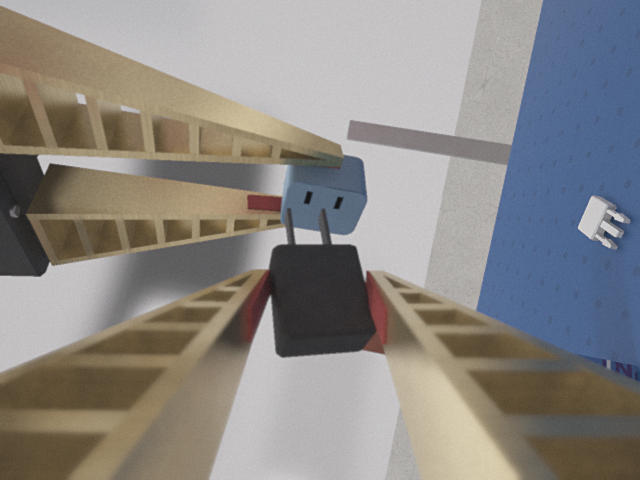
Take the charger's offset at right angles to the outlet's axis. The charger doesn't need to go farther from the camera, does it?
Yes, it does.

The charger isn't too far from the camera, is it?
No, it isn't.

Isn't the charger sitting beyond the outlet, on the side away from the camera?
No

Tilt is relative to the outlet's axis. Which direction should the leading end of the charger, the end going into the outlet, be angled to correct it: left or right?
right

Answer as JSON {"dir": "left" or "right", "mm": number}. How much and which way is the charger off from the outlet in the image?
{"dir": "left", "mm": 7.2}

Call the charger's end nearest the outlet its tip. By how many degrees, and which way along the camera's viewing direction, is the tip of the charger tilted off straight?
5° toward the camera

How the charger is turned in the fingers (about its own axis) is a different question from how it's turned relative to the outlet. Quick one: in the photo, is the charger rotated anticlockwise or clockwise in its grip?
It's rotated clockwise in its grip.

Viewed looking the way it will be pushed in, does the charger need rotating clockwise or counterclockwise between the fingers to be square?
counterclockwise
